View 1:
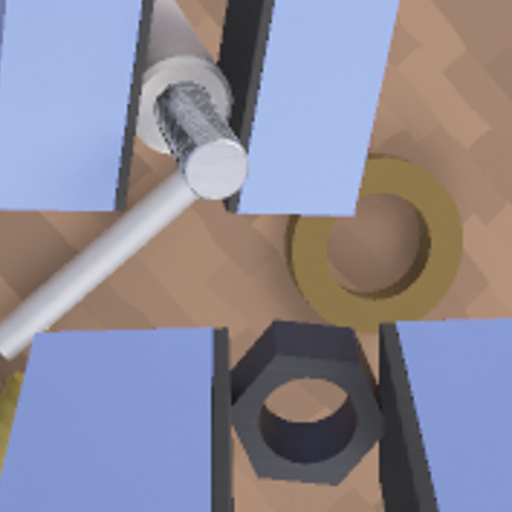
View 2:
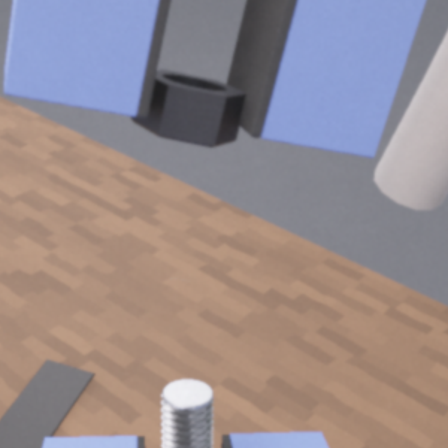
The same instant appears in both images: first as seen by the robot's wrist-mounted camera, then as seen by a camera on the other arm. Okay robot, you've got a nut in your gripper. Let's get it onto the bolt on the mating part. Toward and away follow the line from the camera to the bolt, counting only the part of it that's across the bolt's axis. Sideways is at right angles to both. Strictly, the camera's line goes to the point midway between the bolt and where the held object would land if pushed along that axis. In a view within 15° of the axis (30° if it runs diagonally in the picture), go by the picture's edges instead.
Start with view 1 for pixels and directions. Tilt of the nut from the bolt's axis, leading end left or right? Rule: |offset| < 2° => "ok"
right

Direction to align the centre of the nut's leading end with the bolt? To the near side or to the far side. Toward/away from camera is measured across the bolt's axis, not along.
near side

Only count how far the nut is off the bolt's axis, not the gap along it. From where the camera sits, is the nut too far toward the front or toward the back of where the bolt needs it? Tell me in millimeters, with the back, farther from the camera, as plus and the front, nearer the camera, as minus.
+3.5 mm

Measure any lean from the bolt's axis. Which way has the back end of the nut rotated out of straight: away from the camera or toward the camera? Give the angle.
Toward the camera, 6°

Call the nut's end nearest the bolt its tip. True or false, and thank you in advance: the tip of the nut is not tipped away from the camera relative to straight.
False
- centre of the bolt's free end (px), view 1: (217, 170)
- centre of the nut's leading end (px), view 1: (303, 381)
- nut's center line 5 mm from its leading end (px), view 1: (307, 420)
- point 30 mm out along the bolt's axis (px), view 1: (311, 340)
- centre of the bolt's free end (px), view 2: (187, 392)
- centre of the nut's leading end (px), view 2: (183, 132)
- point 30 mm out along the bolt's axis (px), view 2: (188, 129)
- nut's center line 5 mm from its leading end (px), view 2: (194, 83)
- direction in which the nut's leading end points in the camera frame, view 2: [-0.20, 0.89, 0.41]
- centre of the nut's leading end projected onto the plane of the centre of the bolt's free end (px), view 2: (182, 374)
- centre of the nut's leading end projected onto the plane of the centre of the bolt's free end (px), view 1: (215, 212)
